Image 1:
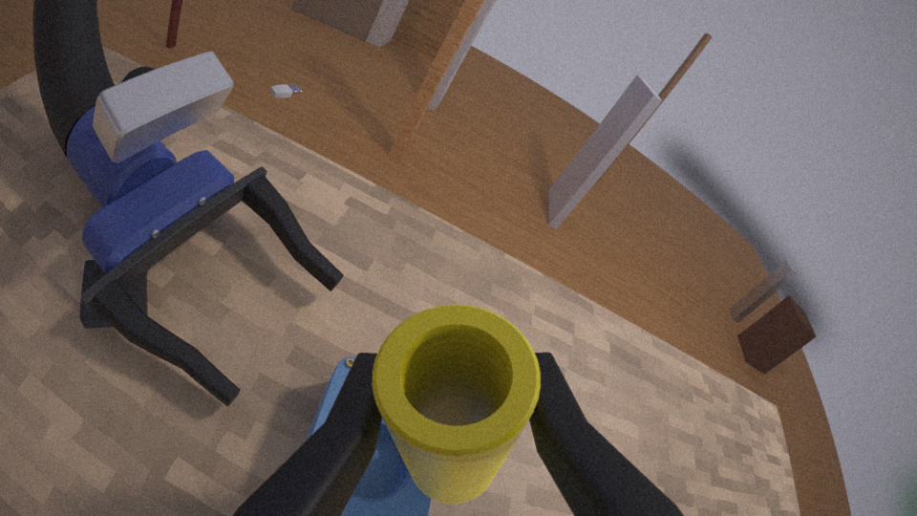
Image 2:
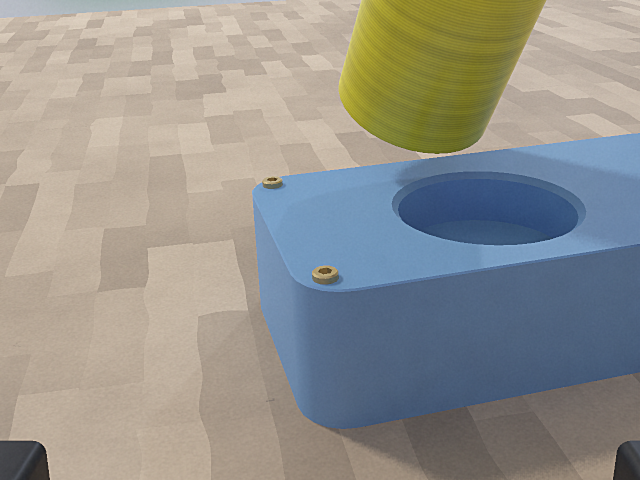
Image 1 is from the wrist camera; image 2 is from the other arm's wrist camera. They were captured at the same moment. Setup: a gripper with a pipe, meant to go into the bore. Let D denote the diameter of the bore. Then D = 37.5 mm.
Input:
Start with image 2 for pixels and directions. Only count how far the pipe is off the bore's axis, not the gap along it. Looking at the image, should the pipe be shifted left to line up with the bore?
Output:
No

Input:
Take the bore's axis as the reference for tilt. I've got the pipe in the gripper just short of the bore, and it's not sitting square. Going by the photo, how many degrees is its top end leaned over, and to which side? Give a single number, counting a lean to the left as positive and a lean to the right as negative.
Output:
-17°

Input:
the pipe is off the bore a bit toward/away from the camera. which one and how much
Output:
away, 28 mm

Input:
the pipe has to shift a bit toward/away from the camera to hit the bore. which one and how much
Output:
toward, 28 mm

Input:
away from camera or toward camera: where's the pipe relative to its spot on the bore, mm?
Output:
away from camera, 28 mm

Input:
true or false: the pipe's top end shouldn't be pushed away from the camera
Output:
false

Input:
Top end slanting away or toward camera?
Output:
toward
